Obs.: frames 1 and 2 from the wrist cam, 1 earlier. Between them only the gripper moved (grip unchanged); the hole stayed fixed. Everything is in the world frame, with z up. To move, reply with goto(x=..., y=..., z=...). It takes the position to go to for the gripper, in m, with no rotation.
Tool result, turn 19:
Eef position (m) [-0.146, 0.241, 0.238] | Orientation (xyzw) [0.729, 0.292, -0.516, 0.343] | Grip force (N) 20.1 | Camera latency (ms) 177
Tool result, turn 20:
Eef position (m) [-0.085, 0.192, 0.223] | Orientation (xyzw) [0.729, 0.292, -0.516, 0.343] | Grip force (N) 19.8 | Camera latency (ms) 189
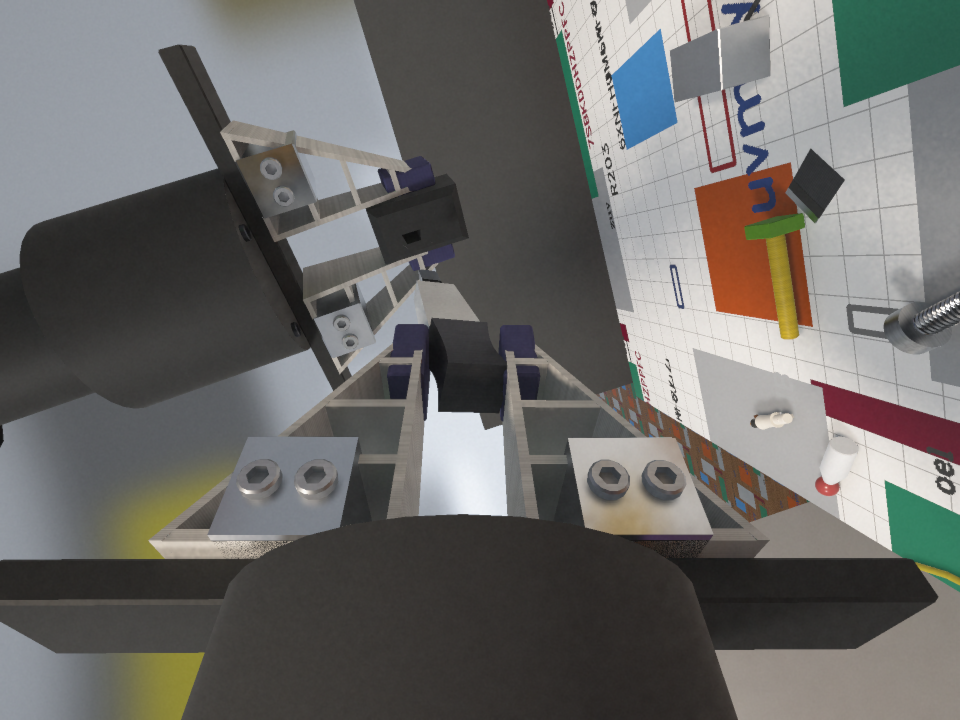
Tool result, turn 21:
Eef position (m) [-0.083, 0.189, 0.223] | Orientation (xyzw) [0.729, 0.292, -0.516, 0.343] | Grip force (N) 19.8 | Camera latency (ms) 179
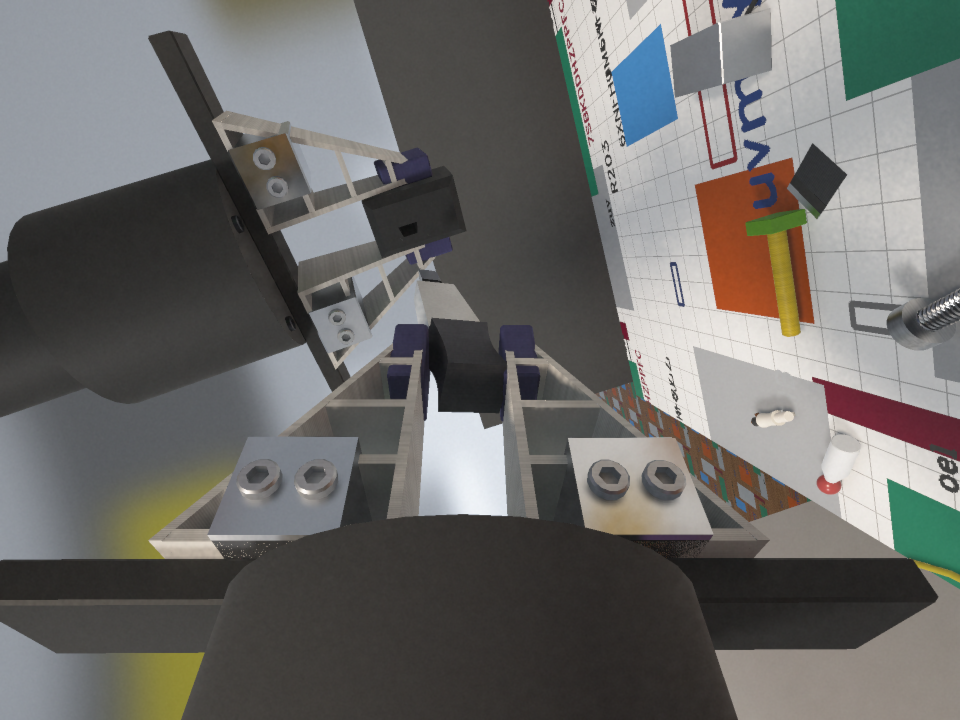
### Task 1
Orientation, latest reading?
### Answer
[0.729, 0.292, -0.516, 0.343]
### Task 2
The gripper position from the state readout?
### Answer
[-0.083, 0.189, 0.223]
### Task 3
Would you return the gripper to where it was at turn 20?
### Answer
goto(x=-0.085, y=0.192, z=0.223)
